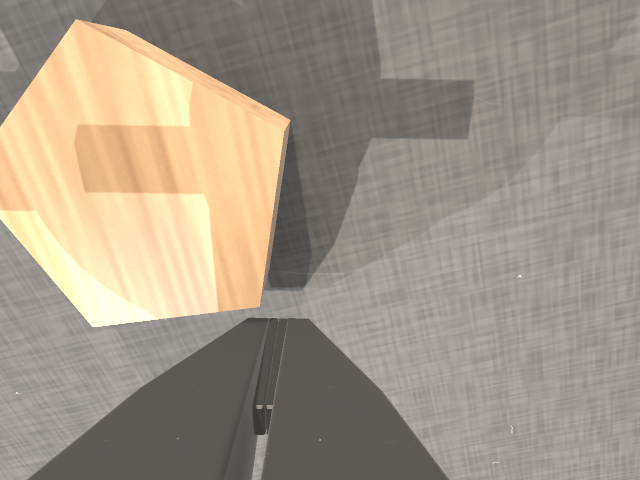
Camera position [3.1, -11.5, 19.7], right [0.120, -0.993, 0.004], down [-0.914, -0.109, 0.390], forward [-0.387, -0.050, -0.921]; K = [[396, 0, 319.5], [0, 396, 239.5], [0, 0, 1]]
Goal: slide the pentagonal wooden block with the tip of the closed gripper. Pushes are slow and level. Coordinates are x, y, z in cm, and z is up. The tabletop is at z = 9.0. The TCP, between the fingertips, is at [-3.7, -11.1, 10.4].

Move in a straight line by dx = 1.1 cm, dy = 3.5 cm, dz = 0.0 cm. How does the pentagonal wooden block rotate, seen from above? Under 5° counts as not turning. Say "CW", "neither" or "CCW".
CW

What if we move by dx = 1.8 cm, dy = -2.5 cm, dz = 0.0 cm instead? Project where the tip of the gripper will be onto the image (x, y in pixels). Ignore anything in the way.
[378, 283]
